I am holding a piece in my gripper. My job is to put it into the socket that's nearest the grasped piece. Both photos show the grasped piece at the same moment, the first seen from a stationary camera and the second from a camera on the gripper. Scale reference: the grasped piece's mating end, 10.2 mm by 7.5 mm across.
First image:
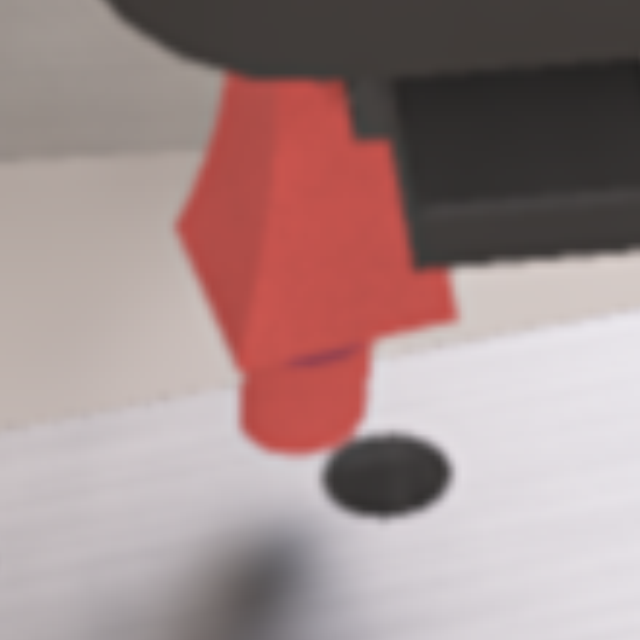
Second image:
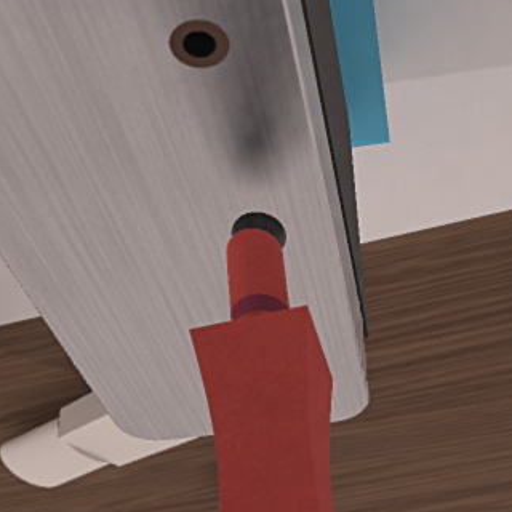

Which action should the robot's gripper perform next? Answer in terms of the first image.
Tilt the piece's tail end 2° right and 4° toward the camera, pivoting on its leading end. Turn it 2° clockwise, as seen from its tail end. Shift the piece 7.1 mm right and 2.5 mm away from the camera. Then guide it straight in.
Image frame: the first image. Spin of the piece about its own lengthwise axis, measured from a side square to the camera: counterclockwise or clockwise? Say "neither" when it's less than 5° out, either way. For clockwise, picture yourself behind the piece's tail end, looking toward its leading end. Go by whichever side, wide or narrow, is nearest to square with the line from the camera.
counterclockwise
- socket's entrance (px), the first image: (386, 475)
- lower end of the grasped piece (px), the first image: (301, 417)
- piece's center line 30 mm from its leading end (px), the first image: (327, 154)
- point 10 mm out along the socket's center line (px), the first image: (399, 400)
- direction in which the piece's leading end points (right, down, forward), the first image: [-0.01, 0.76, 0.65]
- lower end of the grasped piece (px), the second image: (254, 251)
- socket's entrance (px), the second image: (259, 235)
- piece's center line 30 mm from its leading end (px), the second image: (274, 449)
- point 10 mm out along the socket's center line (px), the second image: (259, 290)
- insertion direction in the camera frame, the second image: [-0.04, -0.82, 0.57]
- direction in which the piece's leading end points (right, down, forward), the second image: [-0.11, -0.81, 0.58]
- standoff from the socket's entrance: 9.0 mm
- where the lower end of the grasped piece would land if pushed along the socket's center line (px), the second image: (253, 201)
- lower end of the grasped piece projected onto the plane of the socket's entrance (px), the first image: (291, 485)
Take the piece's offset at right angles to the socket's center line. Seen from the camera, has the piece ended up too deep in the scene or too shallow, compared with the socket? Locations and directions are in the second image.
Too shallow
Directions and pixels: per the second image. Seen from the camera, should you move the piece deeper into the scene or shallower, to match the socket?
Deeper
